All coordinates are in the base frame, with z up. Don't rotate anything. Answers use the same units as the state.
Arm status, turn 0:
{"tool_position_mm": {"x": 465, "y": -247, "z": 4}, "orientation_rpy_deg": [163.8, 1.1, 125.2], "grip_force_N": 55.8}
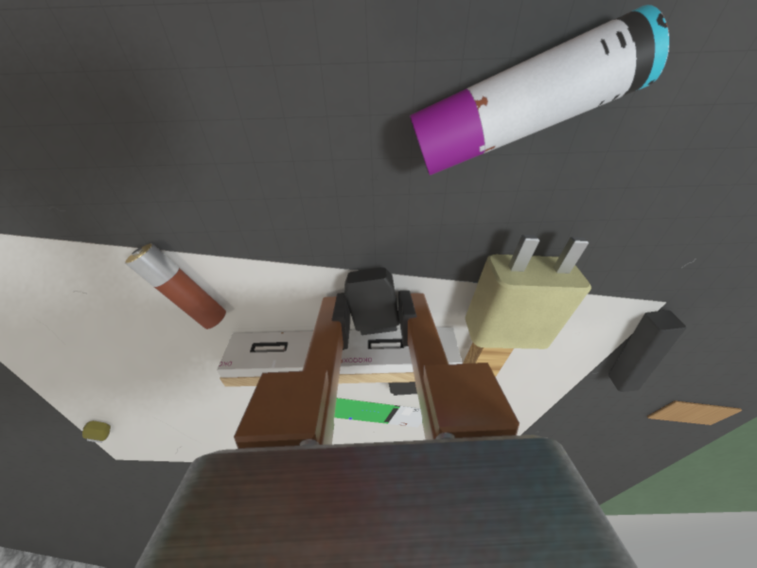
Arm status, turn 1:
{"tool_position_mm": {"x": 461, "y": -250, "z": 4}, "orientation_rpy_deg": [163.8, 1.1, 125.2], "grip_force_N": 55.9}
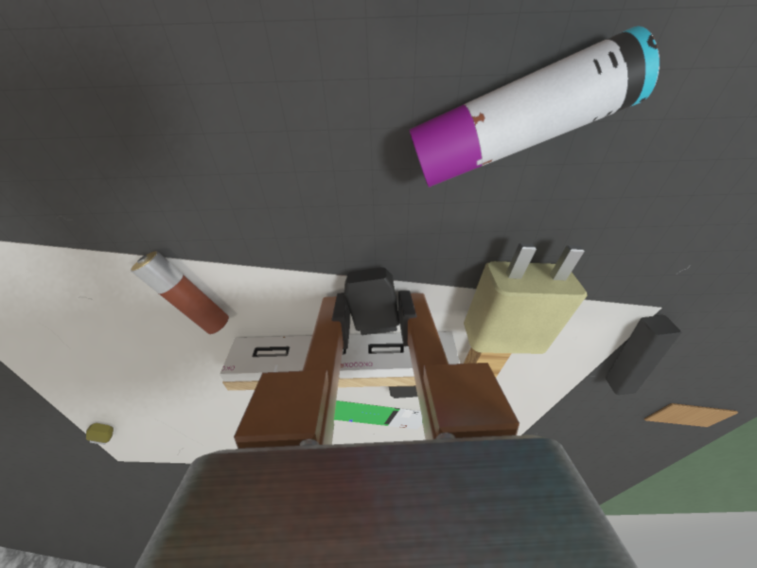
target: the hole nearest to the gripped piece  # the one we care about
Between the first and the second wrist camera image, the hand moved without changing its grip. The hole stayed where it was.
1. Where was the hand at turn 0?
{"x": 465, "y": -247, "z": 4}

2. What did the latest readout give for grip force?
55.9 N
